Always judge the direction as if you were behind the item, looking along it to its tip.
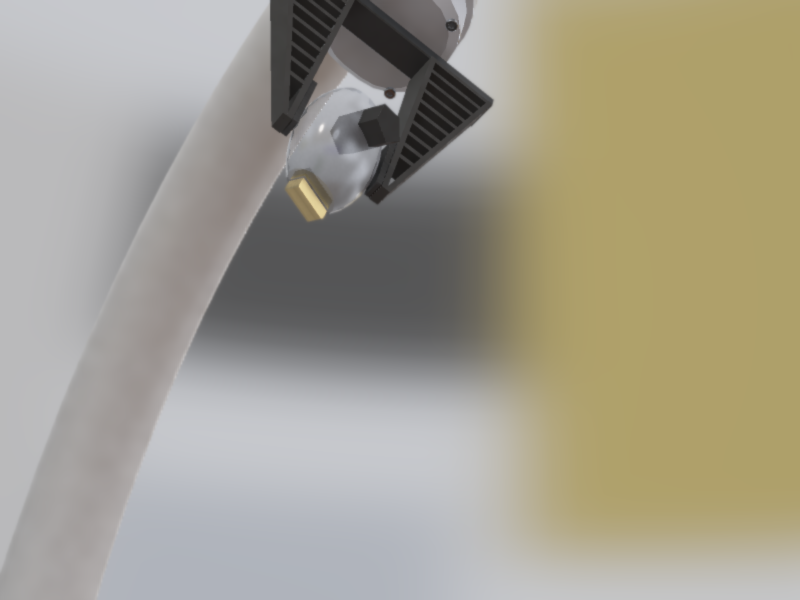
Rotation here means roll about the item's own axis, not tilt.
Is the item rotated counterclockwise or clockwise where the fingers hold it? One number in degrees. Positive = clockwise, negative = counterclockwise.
-24

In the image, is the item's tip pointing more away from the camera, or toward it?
Toward
